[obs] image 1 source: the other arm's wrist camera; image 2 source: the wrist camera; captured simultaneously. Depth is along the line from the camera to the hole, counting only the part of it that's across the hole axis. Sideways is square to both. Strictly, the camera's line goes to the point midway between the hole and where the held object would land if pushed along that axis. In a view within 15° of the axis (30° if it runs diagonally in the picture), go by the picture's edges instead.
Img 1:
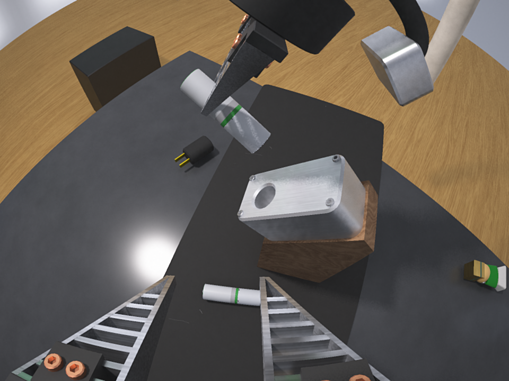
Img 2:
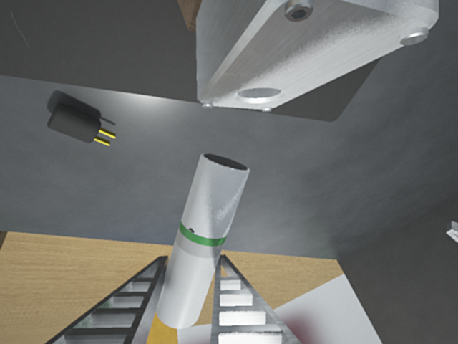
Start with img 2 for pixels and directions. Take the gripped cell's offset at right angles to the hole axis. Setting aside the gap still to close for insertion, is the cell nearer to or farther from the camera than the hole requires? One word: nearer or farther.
nearer
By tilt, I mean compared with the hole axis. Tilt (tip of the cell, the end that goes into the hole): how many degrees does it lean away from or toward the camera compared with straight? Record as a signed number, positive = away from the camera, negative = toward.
-10°
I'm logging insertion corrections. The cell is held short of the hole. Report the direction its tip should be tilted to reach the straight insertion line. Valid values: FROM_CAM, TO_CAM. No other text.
FROM_CAM
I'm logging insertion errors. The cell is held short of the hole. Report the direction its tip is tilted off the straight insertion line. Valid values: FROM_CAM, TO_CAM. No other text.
TO_CAM
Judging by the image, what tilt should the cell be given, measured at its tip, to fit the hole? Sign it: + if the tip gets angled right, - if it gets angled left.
-19°
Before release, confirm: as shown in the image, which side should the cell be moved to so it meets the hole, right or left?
Right
